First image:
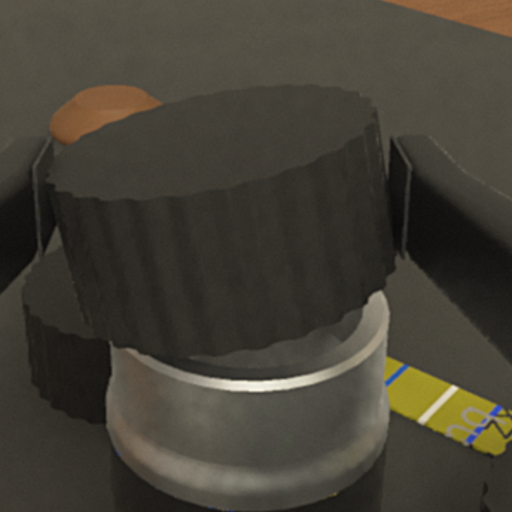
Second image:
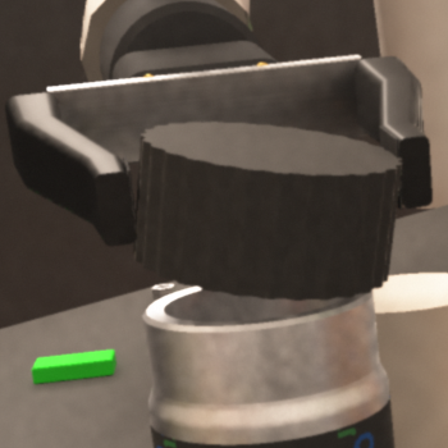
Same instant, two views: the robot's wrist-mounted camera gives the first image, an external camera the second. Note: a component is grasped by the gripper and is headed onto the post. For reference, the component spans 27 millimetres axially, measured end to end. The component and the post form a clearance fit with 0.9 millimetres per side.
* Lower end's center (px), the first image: (236,272)
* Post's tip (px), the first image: (247,299)
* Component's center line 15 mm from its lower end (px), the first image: (221,198)
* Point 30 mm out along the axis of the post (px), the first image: (249,156)
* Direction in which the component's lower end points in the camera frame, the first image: [0.20, 0.93, 0.32]
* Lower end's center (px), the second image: (262,263)
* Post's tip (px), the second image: (257,298)
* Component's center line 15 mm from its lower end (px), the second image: (267,200)
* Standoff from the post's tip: 8 mm
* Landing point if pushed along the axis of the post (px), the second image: (265,294)
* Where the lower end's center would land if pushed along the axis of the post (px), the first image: (236,307)
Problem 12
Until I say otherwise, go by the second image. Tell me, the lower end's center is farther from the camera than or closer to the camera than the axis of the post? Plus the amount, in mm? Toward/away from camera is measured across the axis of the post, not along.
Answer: 3 mm farther
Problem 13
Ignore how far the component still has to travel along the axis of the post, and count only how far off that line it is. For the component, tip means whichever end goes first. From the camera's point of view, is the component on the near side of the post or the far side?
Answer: The far side.
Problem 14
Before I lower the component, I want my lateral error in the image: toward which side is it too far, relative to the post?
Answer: The right.
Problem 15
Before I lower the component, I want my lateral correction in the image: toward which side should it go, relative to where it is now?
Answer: The left.
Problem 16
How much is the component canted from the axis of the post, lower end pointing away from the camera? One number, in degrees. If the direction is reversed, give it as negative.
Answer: 4
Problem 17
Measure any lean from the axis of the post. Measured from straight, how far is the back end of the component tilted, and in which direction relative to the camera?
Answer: 4°, toward the camera
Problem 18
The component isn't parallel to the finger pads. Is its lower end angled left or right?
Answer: Left
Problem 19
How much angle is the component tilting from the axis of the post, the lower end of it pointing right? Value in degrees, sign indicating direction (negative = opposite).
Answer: -11
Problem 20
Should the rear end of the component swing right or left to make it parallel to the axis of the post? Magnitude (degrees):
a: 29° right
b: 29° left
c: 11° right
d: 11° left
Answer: d
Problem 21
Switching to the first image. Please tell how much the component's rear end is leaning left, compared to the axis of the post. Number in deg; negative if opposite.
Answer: 11
